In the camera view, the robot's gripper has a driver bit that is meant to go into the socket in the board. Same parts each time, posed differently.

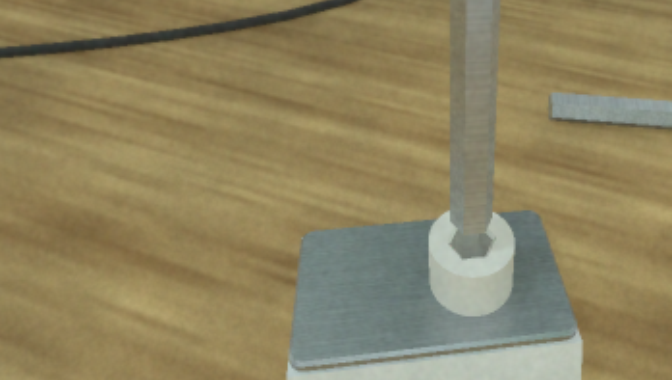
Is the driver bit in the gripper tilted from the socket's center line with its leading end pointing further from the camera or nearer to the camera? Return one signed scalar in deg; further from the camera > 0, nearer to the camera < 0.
+0.2
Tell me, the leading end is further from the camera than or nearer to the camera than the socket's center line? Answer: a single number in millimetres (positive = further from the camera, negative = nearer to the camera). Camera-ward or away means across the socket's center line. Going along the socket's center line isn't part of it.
0
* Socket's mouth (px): (471, 239)

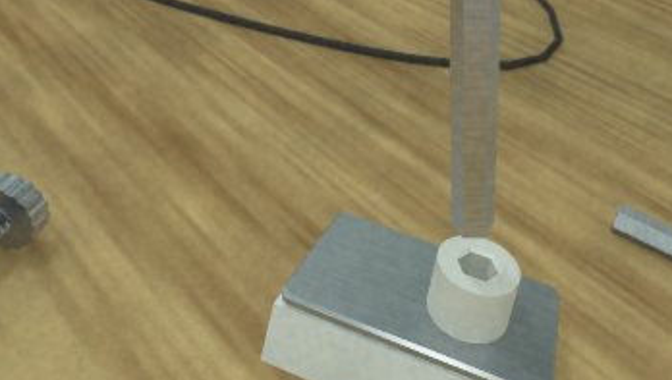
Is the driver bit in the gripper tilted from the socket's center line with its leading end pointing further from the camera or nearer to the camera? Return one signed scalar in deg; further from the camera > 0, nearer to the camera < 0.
+14.1
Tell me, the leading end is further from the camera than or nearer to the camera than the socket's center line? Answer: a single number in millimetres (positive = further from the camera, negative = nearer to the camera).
-4
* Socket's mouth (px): (478, 263)

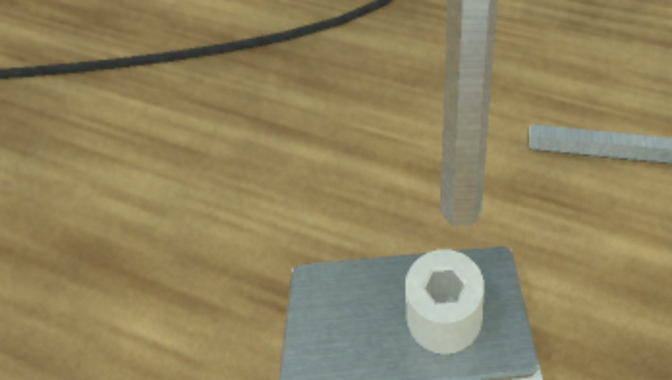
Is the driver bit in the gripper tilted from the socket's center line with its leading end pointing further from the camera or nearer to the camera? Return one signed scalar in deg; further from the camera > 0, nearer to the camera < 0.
-1.4
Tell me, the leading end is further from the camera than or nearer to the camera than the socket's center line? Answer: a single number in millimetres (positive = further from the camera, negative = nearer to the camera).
-1
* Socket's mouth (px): (444, 284)

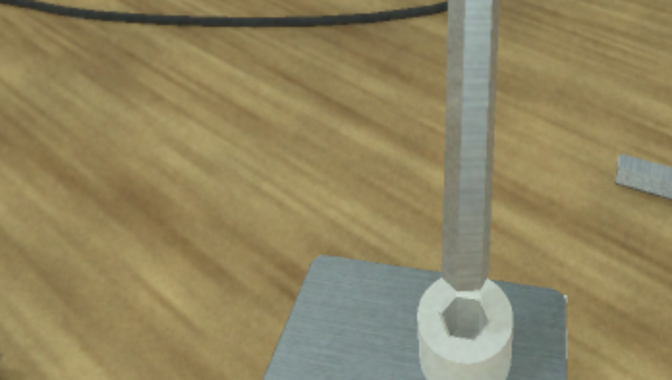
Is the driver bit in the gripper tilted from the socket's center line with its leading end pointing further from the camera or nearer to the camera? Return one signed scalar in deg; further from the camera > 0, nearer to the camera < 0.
-15.6
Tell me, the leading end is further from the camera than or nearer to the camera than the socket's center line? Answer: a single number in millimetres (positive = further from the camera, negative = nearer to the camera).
0
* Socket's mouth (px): (465, 314)

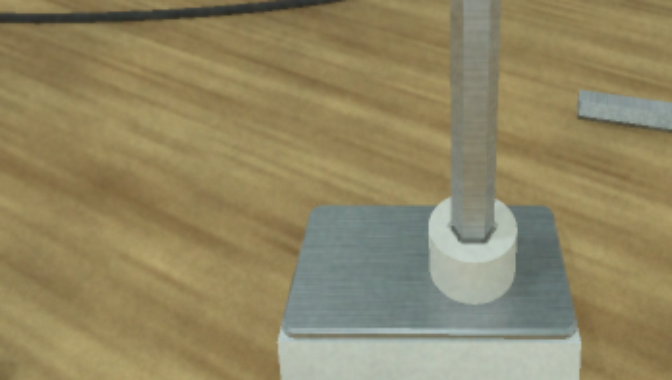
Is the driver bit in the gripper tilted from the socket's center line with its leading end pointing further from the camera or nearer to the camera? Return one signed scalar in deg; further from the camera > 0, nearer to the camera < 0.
0.0
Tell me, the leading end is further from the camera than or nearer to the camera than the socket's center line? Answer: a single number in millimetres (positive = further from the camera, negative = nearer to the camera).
0
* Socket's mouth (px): (472, 225)

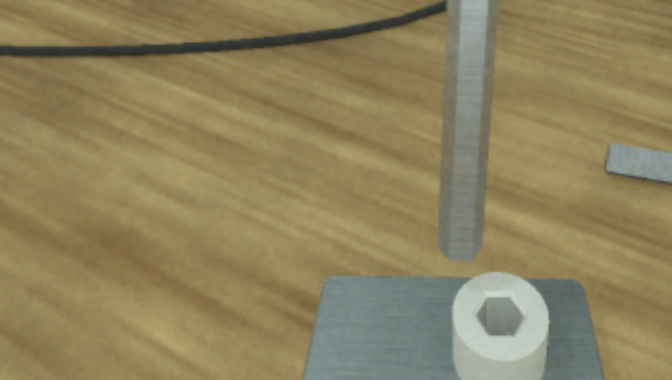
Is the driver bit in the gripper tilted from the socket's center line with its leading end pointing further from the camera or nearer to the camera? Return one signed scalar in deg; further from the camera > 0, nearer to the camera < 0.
-6.2
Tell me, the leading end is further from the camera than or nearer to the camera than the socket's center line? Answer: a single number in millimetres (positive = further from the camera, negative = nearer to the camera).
+8
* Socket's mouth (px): (500, 313)

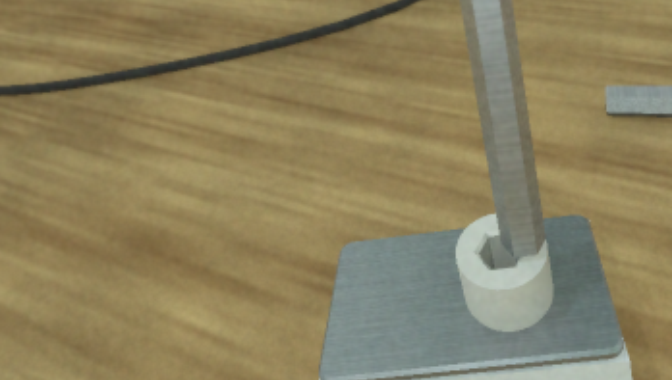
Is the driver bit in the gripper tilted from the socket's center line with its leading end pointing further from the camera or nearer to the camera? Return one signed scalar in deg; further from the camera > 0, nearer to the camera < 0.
-5.3
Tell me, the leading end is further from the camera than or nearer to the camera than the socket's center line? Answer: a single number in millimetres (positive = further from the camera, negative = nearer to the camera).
0
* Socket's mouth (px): (501, 248)

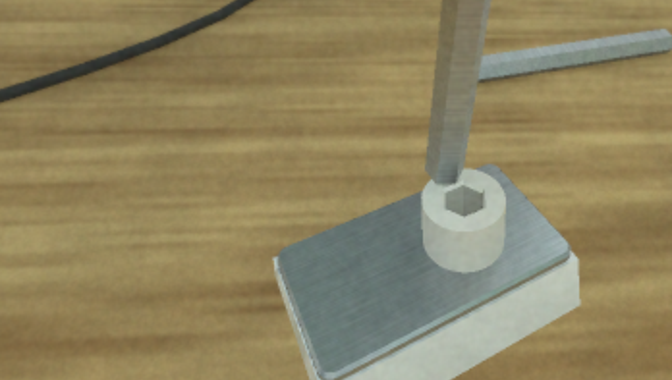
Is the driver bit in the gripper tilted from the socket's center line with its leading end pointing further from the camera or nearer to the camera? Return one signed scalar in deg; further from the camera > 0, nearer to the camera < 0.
+13.4
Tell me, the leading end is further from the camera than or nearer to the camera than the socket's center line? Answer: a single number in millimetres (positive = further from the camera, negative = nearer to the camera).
+8
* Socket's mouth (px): (463, 198)
